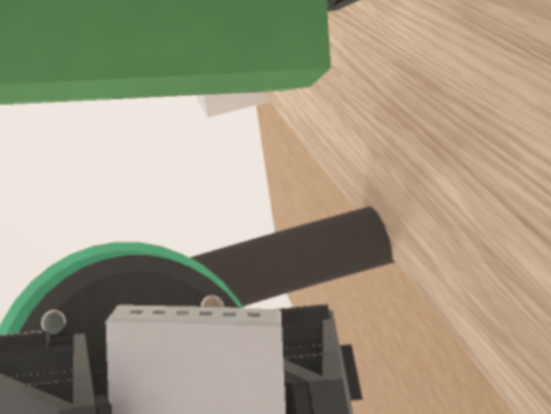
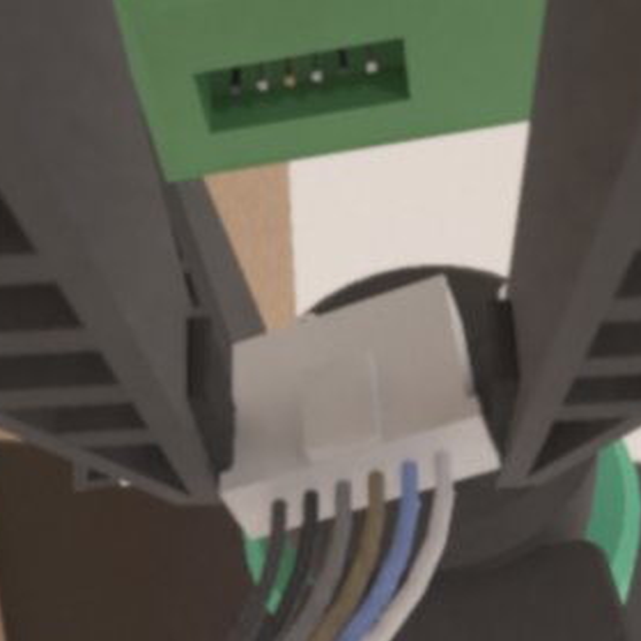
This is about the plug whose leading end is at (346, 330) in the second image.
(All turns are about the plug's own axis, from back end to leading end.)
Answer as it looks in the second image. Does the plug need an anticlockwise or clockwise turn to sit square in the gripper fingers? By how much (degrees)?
clockwise, 17.8°

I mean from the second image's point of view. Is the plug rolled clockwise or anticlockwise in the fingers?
anticlockwise

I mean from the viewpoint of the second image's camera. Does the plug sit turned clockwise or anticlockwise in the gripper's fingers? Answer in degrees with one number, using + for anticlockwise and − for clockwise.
17.8

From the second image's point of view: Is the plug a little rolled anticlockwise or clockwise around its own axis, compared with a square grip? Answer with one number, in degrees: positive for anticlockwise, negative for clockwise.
17.8
